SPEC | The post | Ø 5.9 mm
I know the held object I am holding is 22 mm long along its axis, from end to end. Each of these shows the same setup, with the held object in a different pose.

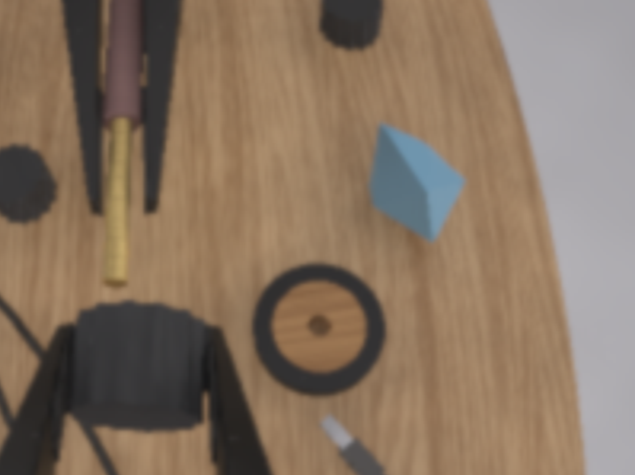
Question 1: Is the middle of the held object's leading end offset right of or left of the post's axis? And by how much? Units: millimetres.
6 mm right
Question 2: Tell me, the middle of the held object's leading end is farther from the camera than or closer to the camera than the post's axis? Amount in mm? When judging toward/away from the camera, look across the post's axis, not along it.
2 mm farther
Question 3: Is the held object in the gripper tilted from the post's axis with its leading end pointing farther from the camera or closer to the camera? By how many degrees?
0°
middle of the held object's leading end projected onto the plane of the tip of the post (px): (142, 287)

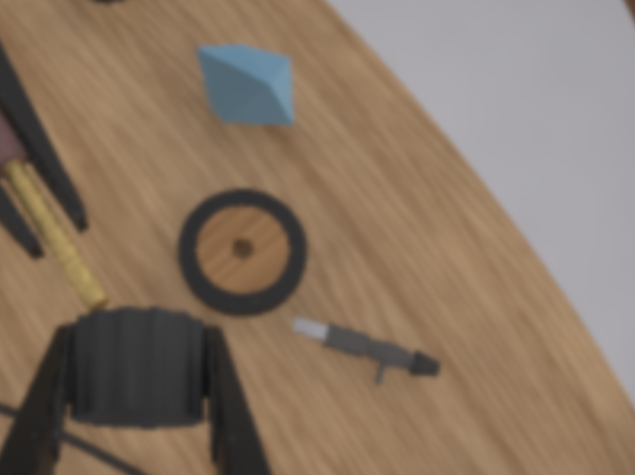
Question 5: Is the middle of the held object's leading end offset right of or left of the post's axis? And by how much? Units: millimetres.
6 mm right
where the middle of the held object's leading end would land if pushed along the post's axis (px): (119, 294)

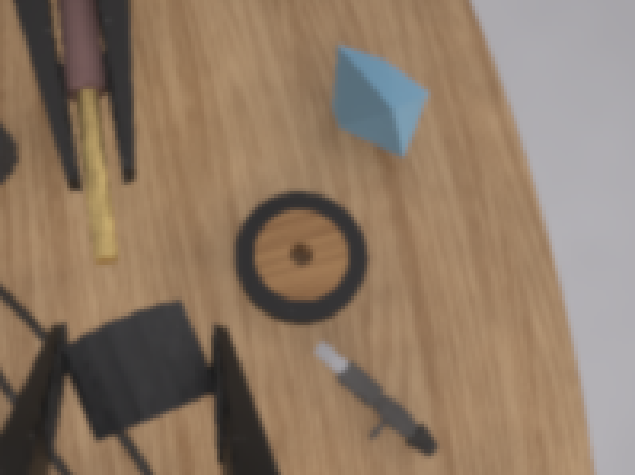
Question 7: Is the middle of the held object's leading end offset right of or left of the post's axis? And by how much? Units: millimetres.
1 mm right
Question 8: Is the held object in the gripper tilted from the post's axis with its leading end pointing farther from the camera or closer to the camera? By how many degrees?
5° closer
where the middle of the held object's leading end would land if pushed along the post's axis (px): (113, 264)

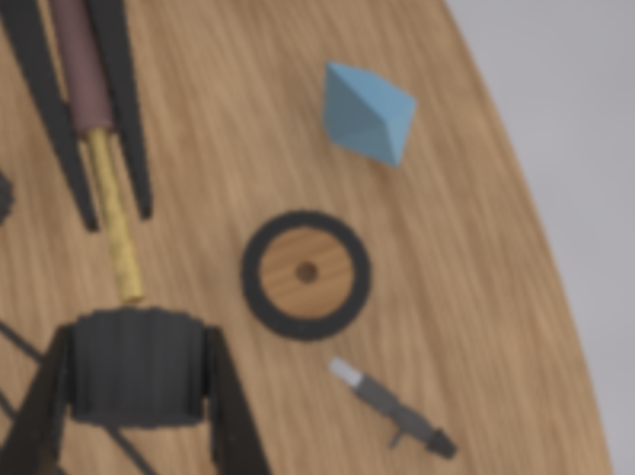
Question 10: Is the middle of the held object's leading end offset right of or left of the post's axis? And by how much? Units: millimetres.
0 mm
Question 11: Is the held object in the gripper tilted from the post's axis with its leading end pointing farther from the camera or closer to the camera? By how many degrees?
1° farther
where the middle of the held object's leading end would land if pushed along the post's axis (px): (134, 302)

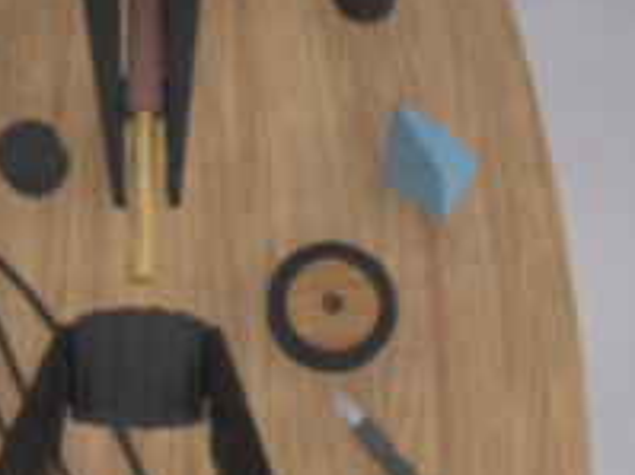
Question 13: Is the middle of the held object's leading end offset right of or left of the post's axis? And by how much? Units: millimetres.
0 mm
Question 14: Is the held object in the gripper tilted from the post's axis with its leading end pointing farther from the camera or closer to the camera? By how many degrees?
0°
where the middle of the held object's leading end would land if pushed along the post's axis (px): (140, 279)

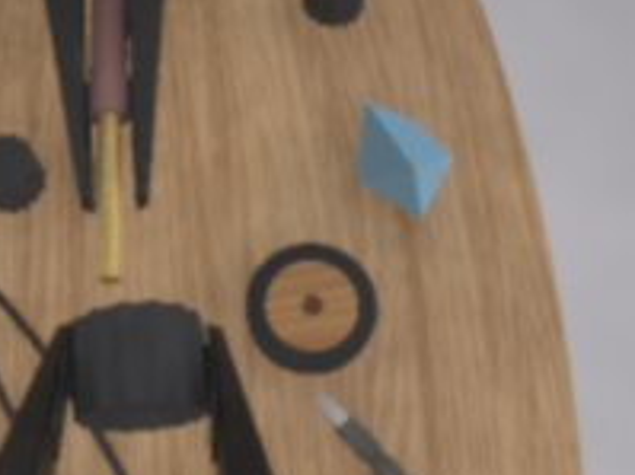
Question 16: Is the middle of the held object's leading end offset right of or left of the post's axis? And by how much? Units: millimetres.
6 mm right
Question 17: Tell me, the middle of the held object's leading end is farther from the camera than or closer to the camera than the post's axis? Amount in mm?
0 mm
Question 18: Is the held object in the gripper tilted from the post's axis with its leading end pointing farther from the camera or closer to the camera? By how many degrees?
2° farther
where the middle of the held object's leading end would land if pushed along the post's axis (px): (134, 280)

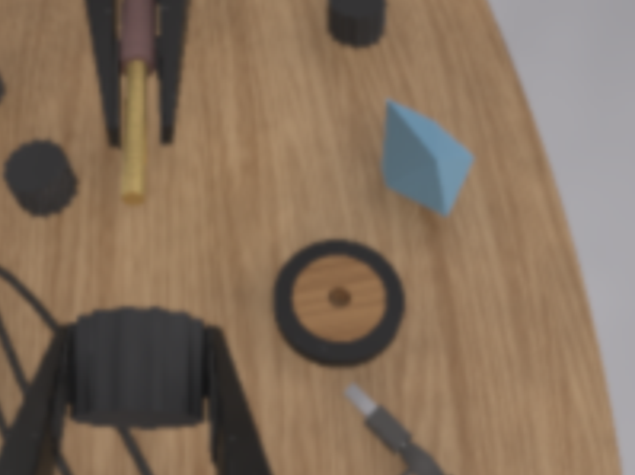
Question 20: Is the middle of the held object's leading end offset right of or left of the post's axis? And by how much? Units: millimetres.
2 mm right
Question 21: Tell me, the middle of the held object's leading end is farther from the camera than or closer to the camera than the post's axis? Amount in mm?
9 mm farther
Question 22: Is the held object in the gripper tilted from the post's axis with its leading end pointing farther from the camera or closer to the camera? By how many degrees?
10° closer
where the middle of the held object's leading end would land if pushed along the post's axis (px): (141, 218)

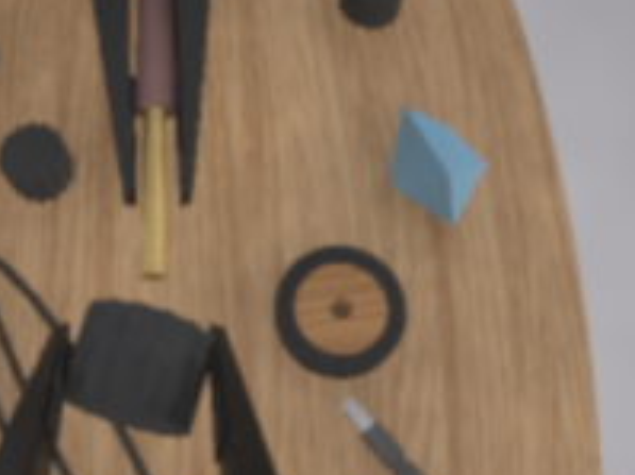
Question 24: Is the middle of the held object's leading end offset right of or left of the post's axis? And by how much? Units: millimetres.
0 mm
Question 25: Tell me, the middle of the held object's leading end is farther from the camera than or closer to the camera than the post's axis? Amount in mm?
4 mm farther
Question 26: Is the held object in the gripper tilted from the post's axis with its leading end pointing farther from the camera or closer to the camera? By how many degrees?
0°
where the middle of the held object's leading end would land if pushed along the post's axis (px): (152, 282)
